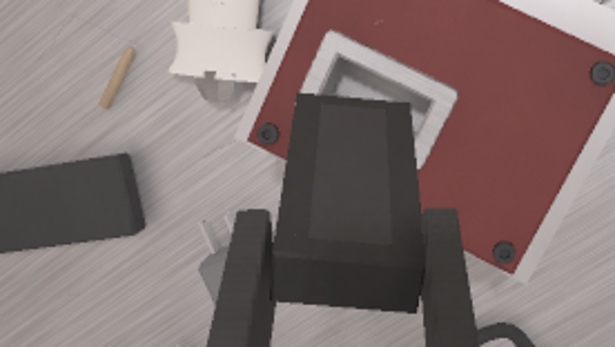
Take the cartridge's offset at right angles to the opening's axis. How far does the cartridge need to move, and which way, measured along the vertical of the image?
1.2 mm toward the top
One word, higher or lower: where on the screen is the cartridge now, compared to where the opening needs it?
lower
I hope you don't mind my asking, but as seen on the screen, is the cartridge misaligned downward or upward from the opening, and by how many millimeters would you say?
Downward, 1.2 mm
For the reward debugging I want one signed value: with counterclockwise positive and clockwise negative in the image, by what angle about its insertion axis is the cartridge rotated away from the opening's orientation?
17°
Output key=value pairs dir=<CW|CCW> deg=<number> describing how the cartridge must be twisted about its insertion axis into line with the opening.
dir=CW deg=17
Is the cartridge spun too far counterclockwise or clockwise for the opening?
Counterclockwise
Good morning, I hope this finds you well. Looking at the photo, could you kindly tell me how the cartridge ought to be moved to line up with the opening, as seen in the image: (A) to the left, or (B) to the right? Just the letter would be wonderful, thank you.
B
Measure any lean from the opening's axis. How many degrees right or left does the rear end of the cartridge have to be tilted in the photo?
9° left.
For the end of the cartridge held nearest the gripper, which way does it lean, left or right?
right
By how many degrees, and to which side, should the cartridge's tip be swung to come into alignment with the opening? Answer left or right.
9 degrees, right
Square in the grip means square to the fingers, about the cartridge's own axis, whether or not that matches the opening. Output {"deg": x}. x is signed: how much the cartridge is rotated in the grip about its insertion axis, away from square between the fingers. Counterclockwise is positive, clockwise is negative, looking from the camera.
{"deg": -7}
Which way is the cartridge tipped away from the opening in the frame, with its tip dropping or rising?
rising
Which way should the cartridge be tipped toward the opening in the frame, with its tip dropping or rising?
dropping
